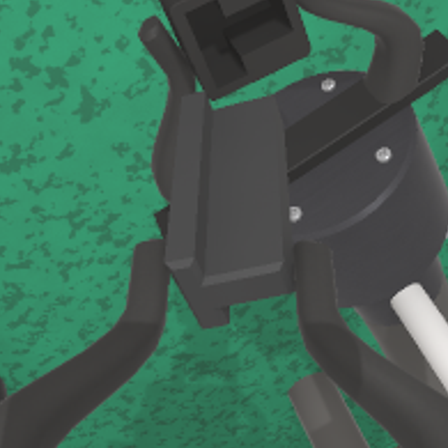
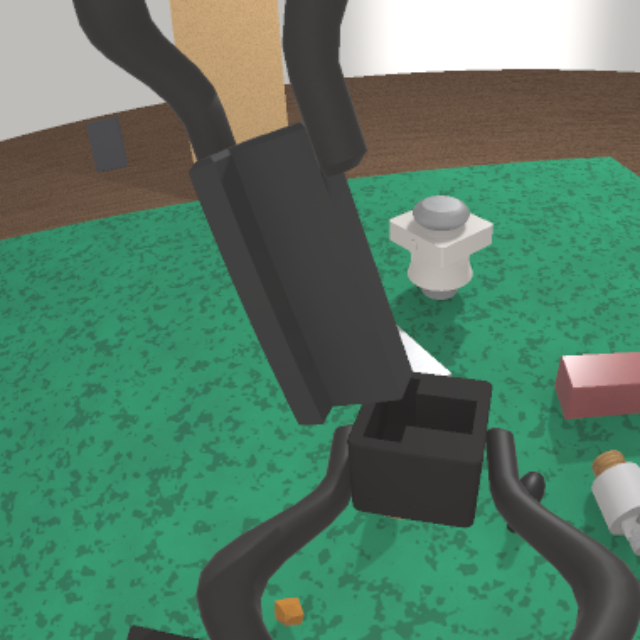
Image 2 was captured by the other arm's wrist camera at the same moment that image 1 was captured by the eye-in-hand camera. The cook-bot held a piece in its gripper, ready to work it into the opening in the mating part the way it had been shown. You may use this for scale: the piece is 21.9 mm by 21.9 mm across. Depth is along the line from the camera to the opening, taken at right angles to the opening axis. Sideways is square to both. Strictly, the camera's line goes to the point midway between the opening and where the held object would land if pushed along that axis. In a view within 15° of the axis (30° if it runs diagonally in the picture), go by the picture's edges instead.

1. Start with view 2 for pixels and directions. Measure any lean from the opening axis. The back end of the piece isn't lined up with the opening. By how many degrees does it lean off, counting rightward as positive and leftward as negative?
-18°

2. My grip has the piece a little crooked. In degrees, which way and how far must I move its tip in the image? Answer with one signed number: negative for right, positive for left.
18°

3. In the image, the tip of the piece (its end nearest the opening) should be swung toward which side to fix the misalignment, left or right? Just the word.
left

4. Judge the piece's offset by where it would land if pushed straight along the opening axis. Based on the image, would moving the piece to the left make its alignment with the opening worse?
Yes

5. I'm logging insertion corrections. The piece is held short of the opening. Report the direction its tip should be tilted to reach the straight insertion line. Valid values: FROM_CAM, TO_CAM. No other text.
FROM_CAM

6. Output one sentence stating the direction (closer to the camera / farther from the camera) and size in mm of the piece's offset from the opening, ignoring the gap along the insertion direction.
The piece is 10.6 mm closer to the camera.

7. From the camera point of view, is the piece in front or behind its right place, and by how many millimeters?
In front, 10.6 mm
